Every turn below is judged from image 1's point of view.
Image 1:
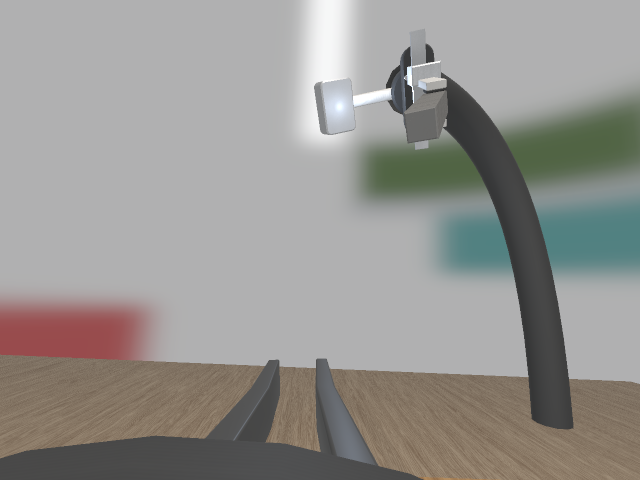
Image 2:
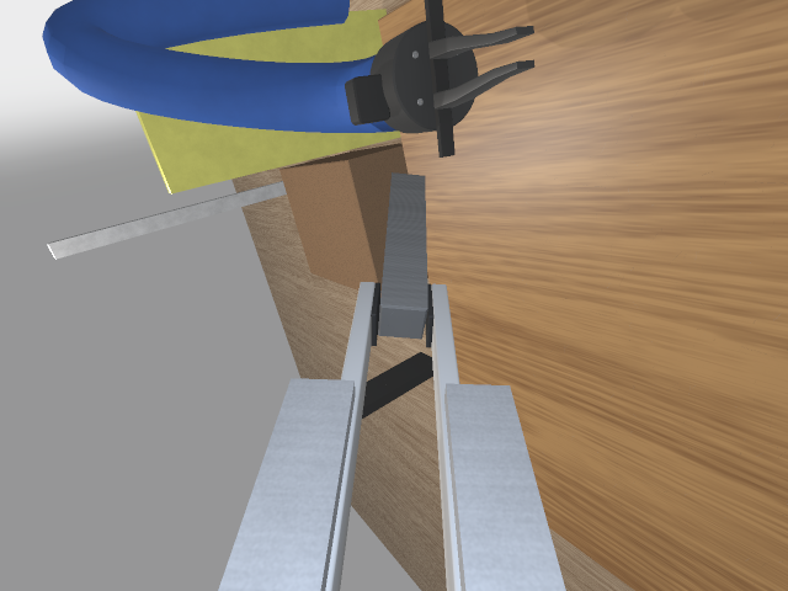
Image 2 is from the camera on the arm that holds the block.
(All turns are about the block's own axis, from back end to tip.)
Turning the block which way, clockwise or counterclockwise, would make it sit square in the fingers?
clockwise
